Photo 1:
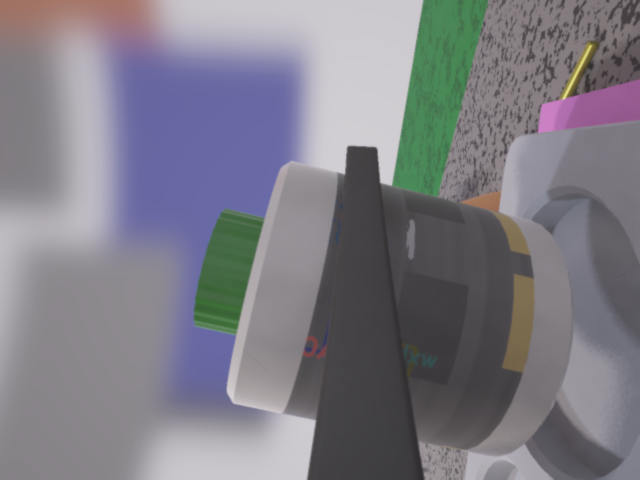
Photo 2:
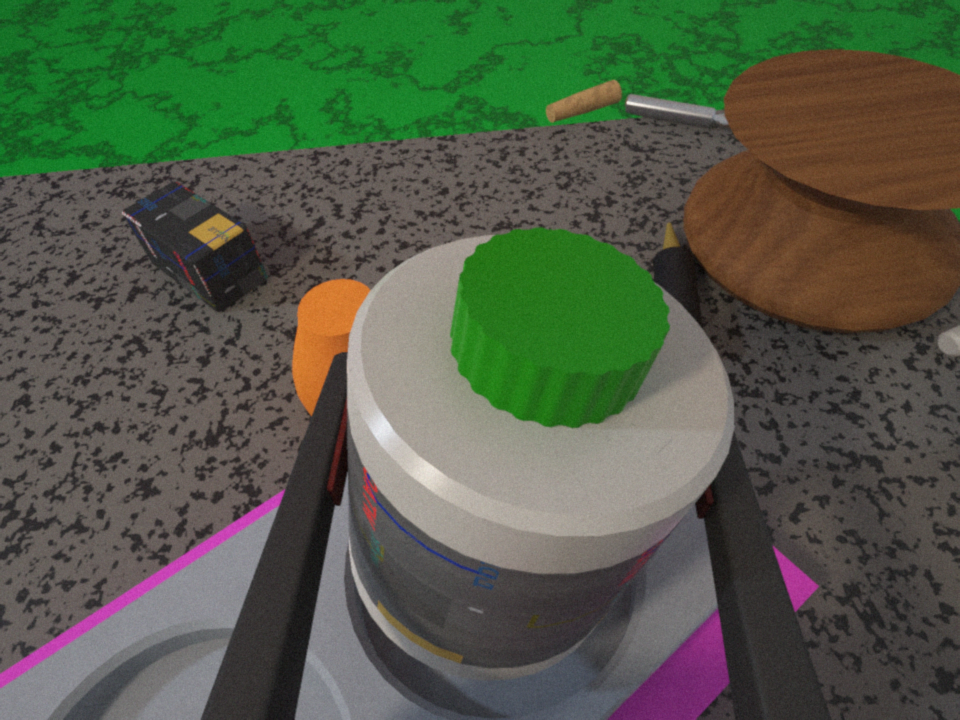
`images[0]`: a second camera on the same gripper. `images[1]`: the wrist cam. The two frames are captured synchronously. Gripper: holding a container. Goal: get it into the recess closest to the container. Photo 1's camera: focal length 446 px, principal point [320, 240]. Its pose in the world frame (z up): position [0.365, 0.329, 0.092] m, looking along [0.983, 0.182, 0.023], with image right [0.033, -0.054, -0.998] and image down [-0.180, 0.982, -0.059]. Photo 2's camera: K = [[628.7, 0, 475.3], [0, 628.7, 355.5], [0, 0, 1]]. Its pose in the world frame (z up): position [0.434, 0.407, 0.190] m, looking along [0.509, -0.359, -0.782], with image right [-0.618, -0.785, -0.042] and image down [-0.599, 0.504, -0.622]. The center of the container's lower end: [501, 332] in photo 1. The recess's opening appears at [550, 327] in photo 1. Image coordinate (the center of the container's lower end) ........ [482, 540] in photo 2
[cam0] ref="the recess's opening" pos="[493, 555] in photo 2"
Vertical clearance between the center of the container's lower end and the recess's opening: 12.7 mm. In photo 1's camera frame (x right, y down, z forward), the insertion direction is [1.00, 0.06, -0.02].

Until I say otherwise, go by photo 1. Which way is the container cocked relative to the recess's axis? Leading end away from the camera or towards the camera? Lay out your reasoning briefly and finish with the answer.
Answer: If it were straight, the container would be seen about 69° from end-on
It's seen about 62° from end-on
Its rear end leans 69 - 62 = 7° towards the camera, so its leading end points away from the camera
So: away
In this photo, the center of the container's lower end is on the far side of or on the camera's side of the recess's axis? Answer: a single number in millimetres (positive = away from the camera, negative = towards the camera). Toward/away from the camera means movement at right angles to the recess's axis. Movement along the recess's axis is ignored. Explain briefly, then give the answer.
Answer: Photo 1: leading end at [501, 332], recess at [550, 327]
Photo 2: leading end at [482, 540], recess at [493, 555]
Let g be the gap along the axis, d the offset away from photo 1's camera, and s the offset downward in photo 1
s ≈ 2.2 mm
In photo 1 it looks 12.0 mm out along the axis: 0.9 g + 0.44 d = 12.0
In photo 2 it looks -2.4 mm across the axis (right is positive): -0.83 d - 0.55 s = -2.4
Solving: g = 12.6 mm, d = 1.4 mm
So: 1.4
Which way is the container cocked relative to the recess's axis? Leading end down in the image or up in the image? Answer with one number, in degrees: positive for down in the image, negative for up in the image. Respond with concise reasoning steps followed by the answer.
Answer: Leading end at [501, 332]
50 mm back along its center line: [325, 292]
If it were straight, that would be at [320, 321]
The difference has a component of 28.4 px up in the image
At about 3.71 px/mm, that's 28.4 / 3.71 = 7.7 mm
Its rear end leans asin(7.7 / 50) = 9° that way, so its leading end points down in the image
So: 9
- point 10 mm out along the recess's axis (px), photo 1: [513, 325]
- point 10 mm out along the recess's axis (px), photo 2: [492, 540]
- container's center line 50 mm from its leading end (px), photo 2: [524, 416]
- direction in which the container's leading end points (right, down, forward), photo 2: [-0.14, 0.67, 0.73]
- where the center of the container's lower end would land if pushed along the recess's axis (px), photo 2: [484, 560]
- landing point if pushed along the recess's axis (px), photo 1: [547, 335]
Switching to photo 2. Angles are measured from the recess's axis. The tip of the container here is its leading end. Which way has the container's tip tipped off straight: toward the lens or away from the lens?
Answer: Toward the lens, by 3°.
